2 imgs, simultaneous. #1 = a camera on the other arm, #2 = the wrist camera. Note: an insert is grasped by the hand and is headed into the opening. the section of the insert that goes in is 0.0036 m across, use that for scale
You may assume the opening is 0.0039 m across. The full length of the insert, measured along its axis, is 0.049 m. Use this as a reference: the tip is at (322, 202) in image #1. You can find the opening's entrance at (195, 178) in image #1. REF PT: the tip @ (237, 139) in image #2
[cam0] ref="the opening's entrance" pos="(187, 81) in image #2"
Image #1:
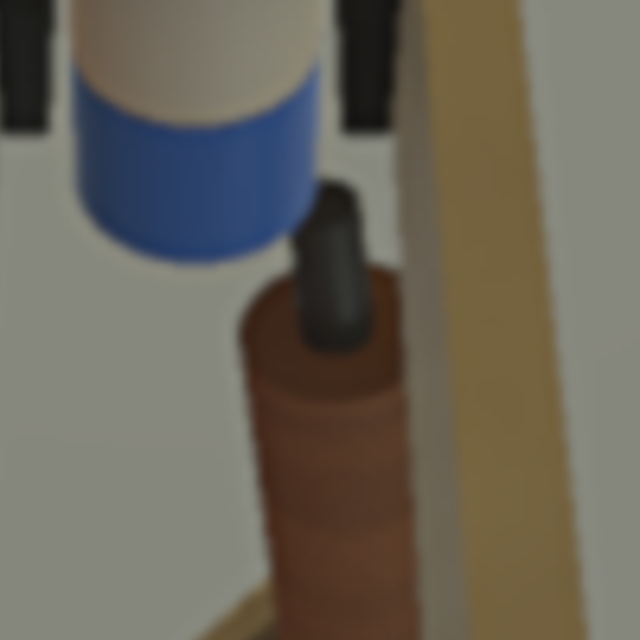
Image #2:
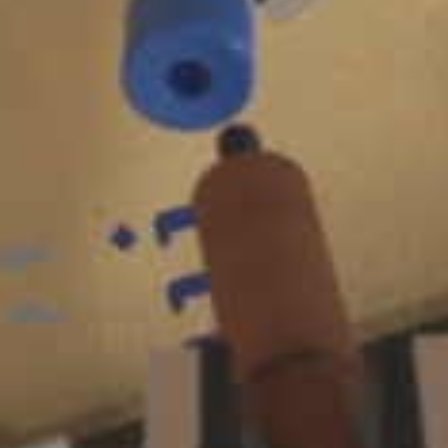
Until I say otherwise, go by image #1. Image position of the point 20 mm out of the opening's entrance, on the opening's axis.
(195, 466)
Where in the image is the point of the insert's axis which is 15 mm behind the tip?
(350, 439)
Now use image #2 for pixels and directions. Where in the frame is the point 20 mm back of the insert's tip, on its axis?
(276, 299)
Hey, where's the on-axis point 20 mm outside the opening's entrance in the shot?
(182, 238)
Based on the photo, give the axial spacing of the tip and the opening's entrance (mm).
2.2
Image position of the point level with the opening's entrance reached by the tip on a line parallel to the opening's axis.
(236, 123)
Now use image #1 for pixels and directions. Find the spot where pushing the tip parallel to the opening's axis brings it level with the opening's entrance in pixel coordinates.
(324, 168)
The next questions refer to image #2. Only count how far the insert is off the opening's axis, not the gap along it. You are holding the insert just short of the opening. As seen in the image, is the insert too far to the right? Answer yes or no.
Yes
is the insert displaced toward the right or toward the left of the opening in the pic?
toward the right
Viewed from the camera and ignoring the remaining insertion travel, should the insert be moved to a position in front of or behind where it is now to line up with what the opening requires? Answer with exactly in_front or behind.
in_front
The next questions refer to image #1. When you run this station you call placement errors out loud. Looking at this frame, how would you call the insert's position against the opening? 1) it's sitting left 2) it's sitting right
2
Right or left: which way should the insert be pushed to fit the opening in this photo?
It should be pushed to the left.
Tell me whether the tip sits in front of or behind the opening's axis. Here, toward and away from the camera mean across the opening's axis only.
Behind
